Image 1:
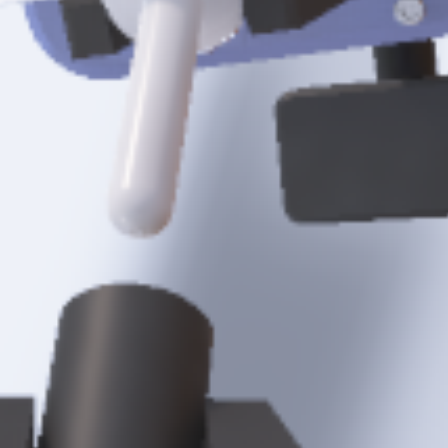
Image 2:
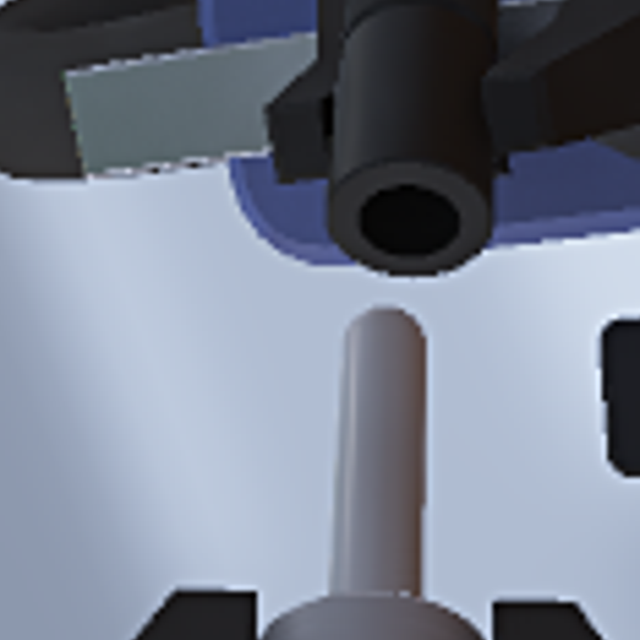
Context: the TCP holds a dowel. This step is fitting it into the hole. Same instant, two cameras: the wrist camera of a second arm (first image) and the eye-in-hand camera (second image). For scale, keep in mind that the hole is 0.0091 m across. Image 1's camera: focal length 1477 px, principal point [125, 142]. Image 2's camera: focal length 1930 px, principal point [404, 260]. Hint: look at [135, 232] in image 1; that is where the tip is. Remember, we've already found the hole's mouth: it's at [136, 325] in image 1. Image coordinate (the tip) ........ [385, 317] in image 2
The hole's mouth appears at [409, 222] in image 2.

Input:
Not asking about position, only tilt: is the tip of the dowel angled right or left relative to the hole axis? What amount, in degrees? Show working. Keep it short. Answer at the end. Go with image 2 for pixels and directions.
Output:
Tip at [385, 317]
30 mm back along its center line: [375, 618]
If it were straight, that would be at [363, 617]
The difference has a component of 11.3 px right
At about 13.73 px/mm, that's 11.3 / 13.73 = 0.8 mm
Its tail end leans asin(0.8 / 30) = 2° that way, so its tip points left
=> 2° left
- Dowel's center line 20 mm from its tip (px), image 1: [159, 88]
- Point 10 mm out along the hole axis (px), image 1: [147, 243]
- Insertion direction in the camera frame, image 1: [-0.11, 0.76, -0.64]
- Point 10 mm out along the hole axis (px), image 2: [404, 304]
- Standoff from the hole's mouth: 11.6 mm
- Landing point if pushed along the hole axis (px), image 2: [392, 221]
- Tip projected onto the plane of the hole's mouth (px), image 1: [122, 326]
